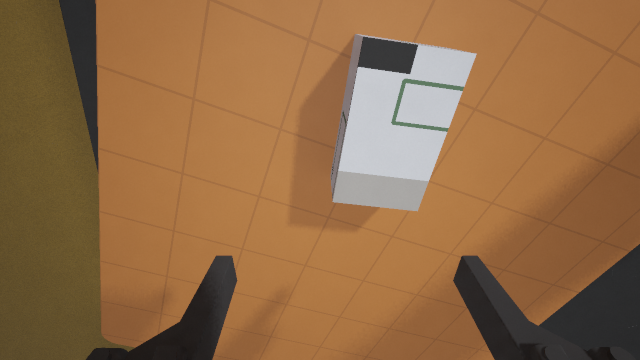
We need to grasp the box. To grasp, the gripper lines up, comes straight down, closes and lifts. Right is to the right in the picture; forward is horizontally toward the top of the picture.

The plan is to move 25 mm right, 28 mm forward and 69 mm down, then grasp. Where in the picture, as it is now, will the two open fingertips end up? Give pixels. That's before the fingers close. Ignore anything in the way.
(311, 126) and (461, 126)

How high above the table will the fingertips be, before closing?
10 mm

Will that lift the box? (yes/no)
yes
